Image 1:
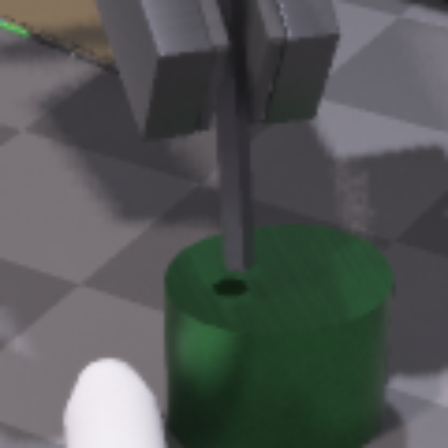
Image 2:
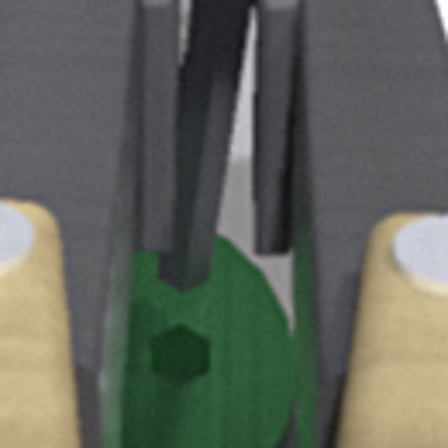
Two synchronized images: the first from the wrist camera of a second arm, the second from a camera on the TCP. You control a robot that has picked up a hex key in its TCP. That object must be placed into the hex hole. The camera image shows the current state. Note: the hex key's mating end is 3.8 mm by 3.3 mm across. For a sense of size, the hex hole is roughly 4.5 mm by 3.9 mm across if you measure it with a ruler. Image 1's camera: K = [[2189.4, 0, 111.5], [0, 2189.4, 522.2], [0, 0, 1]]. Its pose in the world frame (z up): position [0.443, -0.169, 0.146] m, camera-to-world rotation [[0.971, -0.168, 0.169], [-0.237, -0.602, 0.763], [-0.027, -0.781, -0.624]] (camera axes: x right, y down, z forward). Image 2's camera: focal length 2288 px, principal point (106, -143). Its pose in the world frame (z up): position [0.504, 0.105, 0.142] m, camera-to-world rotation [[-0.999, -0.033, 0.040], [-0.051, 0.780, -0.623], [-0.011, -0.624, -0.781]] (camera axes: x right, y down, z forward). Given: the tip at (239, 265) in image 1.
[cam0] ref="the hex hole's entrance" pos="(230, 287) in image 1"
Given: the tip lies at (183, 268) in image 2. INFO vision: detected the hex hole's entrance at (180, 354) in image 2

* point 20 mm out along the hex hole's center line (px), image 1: (231, 134)
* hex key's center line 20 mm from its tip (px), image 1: (231, 108)
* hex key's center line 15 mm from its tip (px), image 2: (201, 144)
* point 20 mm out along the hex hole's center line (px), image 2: (185, 196)
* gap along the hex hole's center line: 5.1 mm
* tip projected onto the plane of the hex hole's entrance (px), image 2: (182, 306)
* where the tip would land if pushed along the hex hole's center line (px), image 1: (238, 303)
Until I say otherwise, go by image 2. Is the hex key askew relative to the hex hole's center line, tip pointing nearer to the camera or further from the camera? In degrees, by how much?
0°
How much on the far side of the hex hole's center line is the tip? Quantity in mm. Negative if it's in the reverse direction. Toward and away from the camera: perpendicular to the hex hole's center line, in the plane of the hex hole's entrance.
3.4
